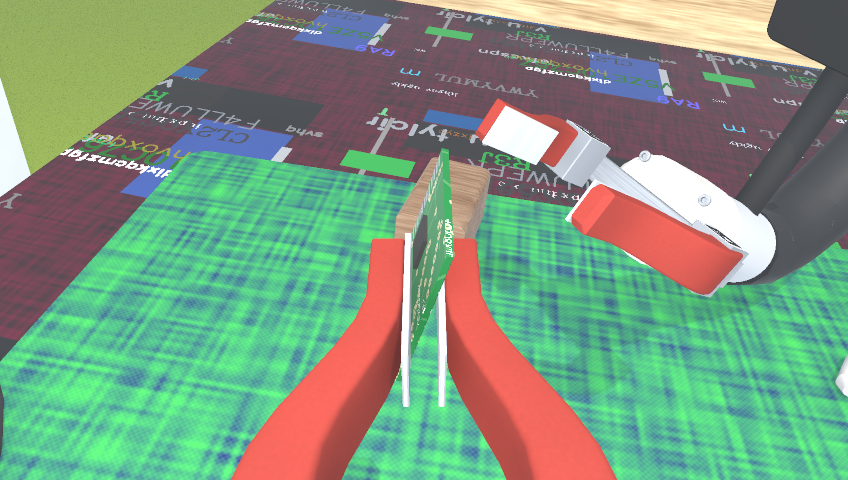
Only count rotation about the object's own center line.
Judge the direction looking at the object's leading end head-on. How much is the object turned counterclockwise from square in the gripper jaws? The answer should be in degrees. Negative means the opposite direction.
16
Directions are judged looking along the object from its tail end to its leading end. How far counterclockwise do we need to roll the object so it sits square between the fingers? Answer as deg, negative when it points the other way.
16
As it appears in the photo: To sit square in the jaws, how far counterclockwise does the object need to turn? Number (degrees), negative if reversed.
16
